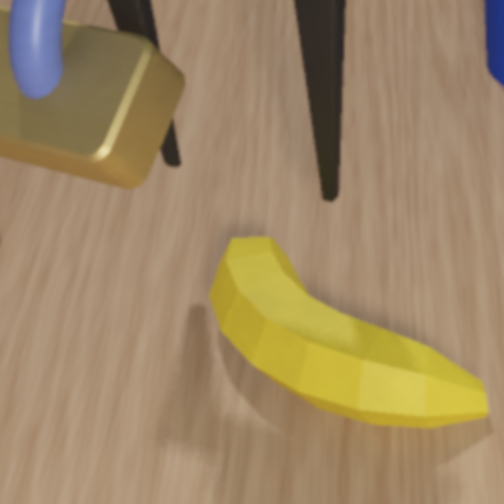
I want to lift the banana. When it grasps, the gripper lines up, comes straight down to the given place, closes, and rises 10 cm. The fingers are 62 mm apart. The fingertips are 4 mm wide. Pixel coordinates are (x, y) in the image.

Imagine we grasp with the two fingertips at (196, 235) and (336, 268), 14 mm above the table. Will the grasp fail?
Yes.
